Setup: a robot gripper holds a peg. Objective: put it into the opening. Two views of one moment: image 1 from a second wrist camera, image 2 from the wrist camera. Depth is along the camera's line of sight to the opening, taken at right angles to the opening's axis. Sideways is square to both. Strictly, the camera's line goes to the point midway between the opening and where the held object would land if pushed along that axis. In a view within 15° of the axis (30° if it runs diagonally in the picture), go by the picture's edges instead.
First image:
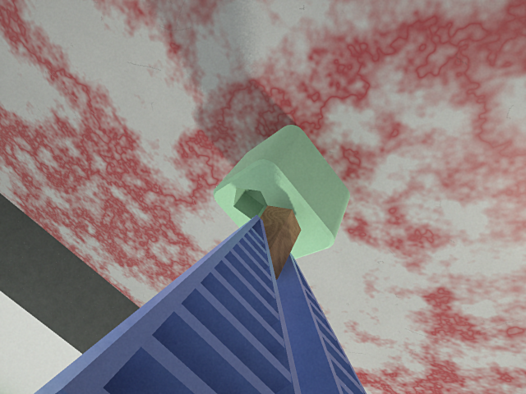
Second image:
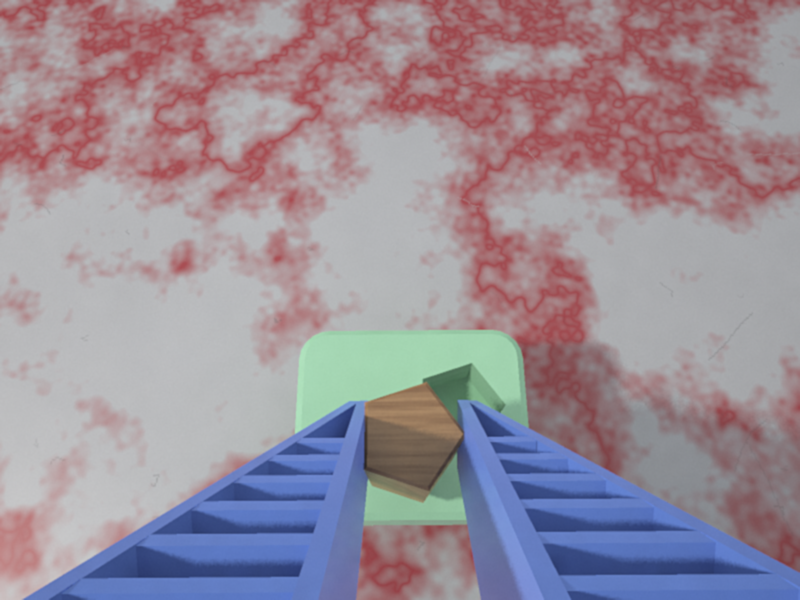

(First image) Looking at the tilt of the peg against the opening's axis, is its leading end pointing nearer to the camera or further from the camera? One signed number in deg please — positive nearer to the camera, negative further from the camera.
0

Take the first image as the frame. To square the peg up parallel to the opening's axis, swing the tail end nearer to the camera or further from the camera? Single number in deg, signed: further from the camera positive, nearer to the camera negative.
0
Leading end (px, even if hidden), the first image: [281, 220]
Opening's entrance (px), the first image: [250, 204]
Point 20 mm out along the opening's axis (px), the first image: [232, 230]
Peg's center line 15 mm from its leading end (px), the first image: [269, 241]
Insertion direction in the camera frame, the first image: [0.39, -0.57, 0.73]
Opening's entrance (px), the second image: [459, 405]
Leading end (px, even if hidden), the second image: [408, 458]
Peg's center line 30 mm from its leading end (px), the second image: [410, 436]
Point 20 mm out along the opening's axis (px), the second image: [468, 384]
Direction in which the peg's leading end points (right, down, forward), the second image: [0.00, 0.37, 0.93]
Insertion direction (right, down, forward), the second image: [0.00, 0.37, 0.93]
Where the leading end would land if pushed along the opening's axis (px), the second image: [408, 461]
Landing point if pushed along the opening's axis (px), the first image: [285, 213]

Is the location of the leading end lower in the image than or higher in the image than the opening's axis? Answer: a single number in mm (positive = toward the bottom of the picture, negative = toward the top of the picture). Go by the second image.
13.1

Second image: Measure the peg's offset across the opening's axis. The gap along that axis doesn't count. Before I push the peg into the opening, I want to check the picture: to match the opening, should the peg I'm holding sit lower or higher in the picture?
higher
